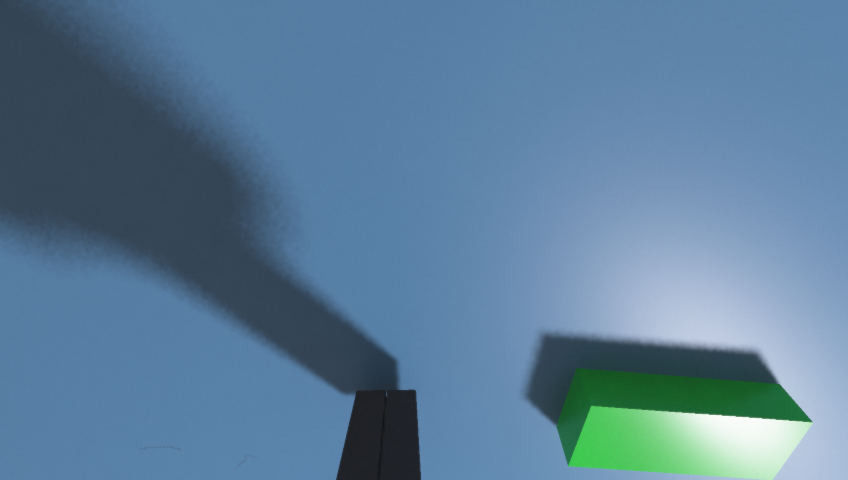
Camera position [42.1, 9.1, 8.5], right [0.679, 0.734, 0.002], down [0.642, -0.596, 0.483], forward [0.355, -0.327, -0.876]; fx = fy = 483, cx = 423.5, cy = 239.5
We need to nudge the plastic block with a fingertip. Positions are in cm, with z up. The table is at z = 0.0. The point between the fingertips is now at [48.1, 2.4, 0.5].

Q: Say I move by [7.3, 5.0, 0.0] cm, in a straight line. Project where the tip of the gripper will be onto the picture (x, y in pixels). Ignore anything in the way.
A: [730, 462]

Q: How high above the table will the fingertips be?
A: 0.5 cm

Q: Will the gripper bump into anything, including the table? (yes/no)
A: yes
